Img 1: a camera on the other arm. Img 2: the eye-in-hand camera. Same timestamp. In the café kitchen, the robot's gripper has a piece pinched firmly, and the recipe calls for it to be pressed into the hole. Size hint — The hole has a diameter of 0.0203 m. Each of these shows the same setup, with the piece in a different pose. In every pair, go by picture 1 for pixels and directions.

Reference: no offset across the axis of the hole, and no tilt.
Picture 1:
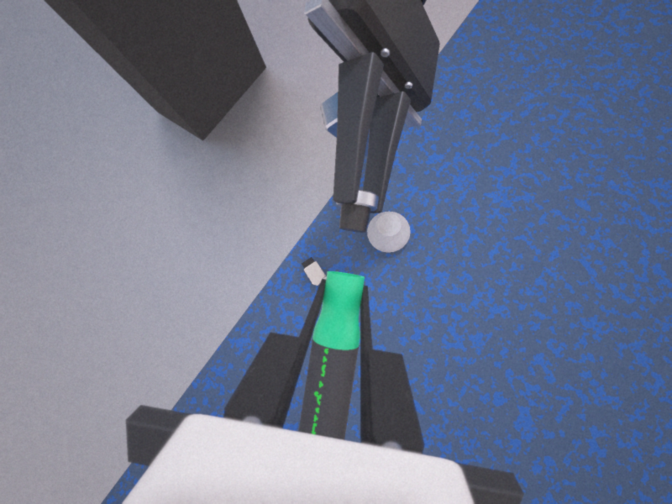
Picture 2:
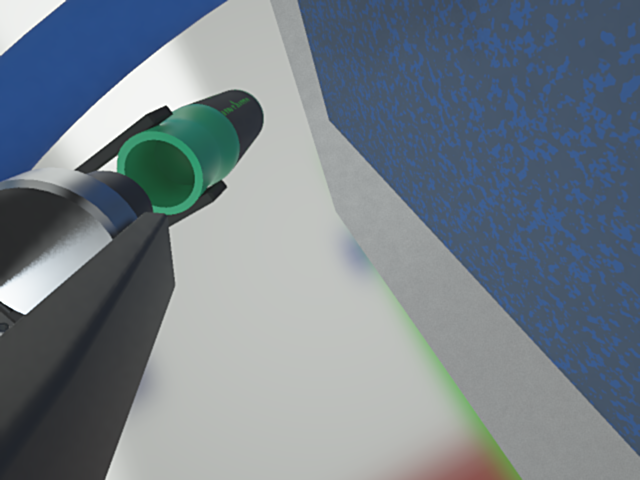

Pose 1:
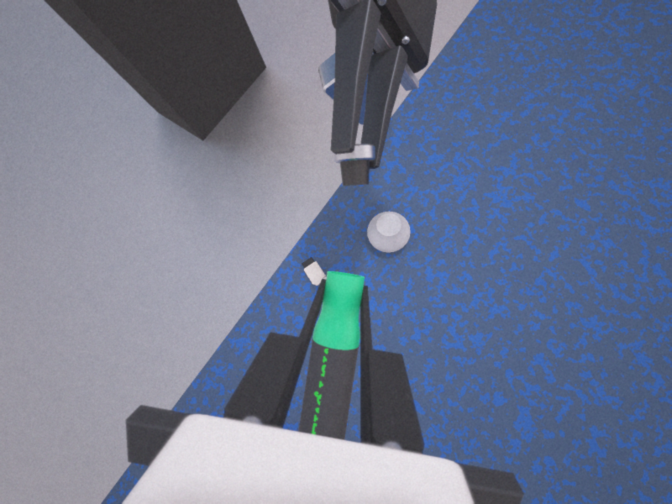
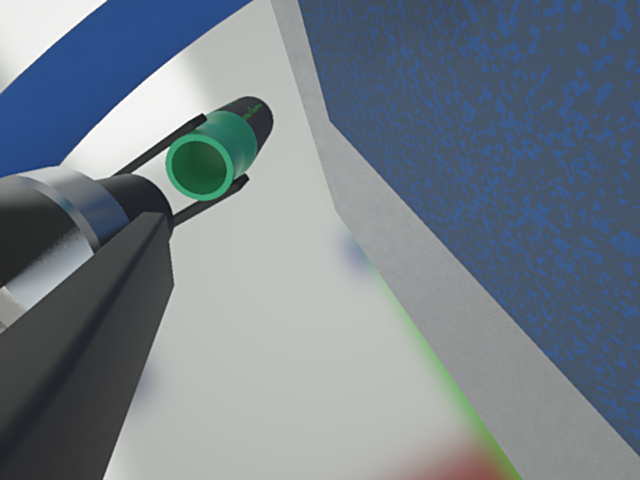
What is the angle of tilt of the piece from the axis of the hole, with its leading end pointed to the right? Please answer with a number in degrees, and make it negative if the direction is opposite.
+11.4

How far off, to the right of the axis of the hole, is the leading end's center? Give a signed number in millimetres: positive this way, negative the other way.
-2.6

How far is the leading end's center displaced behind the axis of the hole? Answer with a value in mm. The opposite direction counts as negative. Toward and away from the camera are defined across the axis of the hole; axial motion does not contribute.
+5.7
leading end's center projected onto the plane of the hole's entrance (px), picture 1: (342, 273)

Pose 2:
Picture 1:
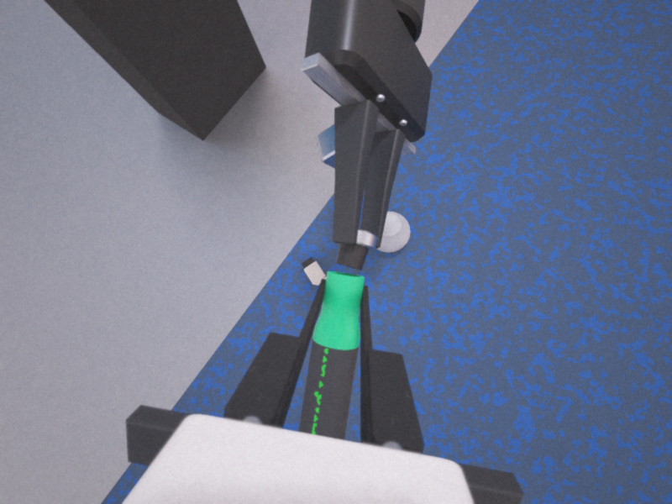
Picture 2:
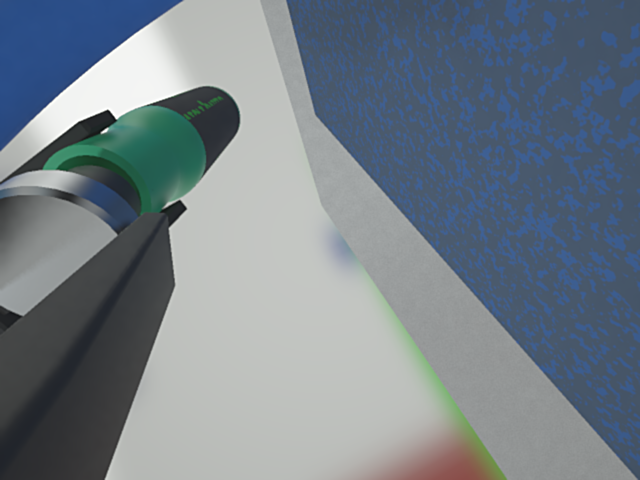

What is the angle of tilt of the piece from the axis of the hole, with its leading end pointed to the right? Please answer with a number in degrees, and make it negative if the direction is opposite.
-7.0

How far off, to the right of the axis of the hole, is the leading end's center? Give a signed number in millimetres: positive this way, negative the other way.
+1.0

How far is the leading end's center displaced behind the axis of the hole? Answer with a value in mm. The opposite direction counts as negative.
+2.4
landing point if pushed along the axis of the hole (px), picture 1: (347, 274)

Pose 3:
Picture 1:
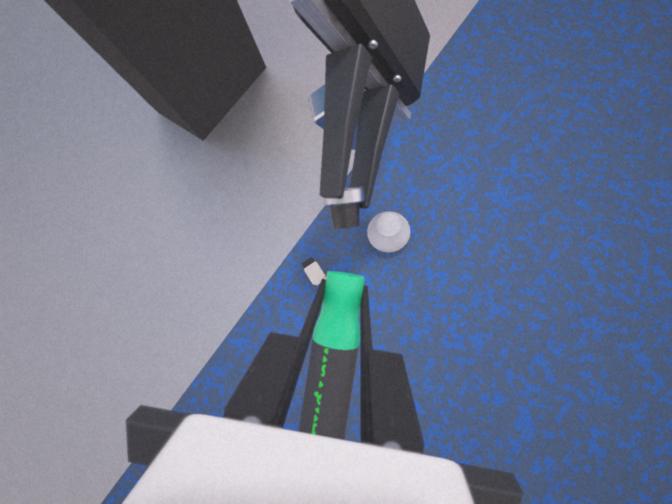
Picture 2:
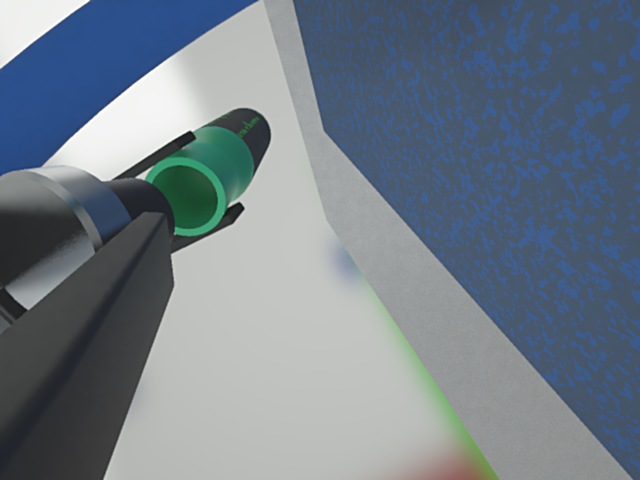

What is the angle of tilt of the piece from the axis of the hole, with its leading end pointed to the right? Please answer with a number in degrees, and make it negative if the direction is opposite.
+14.2

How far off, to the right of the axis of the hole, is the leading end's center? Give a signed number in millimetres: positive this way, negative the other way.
-4.5

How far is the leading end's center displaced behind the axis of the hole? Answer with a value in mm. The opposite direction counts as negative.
+2.8
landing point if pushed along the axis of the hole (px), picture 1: (339, 272)

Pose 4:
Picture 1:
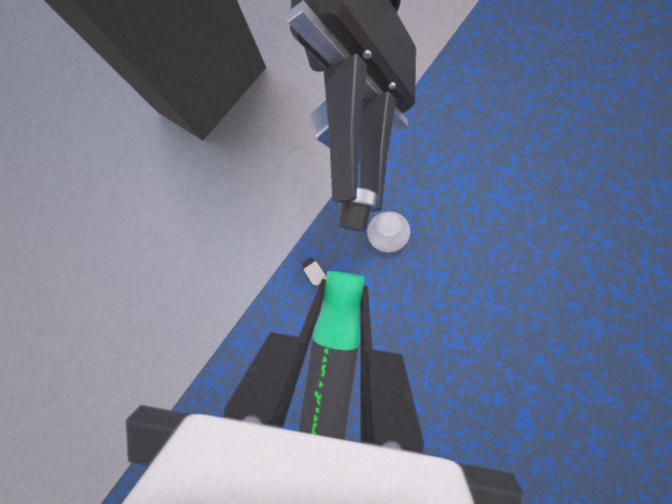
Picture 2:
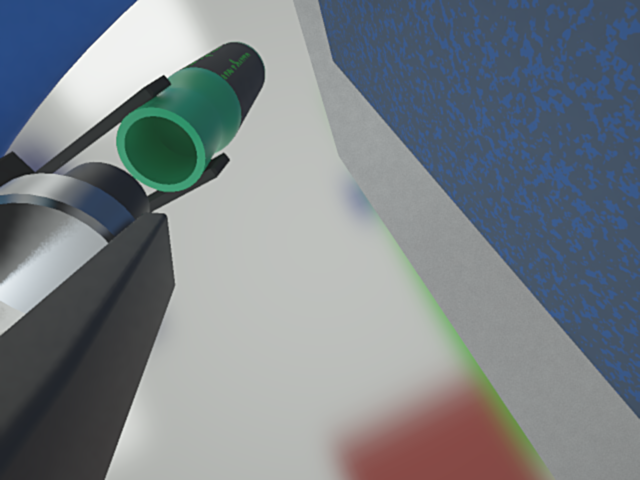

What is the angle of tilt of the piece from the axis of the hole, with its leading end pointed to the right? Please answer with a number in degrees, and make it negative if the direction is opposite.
-2.0

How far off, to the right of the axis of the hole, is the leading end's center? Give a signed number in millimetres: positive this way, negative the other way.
-0.9

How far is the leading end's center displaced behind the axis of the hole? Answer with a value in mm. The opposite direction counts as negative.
-1.5
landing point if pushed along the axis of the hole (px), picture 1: (344, 274)

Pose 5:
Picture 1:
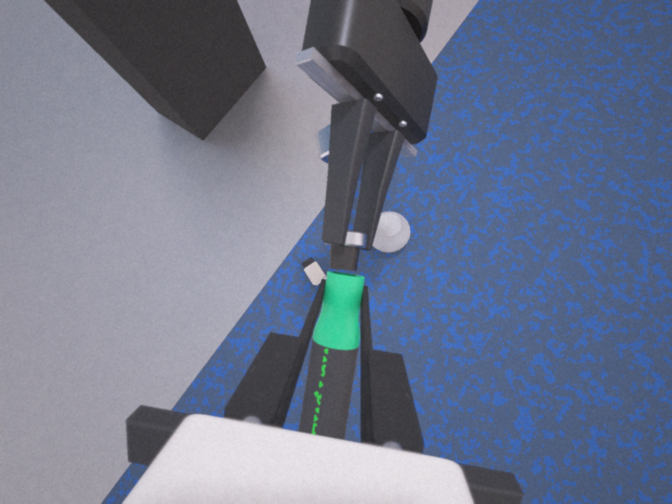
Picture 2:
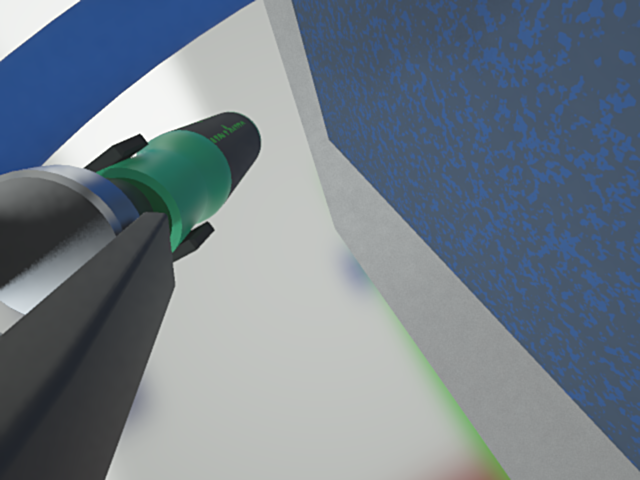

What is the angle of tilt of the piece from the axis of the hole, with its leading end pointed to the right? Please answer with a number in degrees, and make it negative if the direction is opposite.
+3.9

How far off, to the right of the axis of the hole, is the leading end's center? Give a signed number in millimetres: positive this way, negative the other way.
-2.2

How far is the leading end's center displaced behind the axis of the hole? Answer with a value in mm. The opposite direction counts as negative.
-0.4
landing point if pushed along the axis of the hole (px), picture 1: (342, 273)
